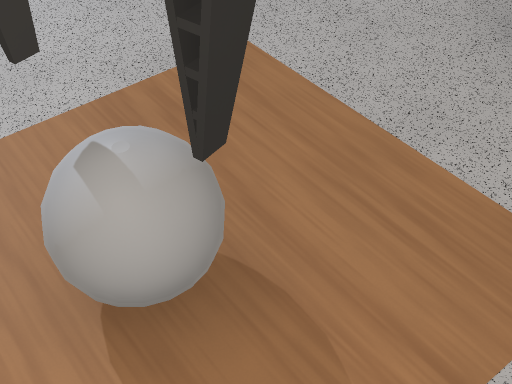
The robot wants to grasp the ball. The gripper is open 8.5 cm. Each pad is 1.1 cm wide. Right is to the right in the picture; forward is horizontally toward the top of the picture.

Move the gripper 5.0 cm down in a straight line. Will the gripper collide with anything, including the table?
No.
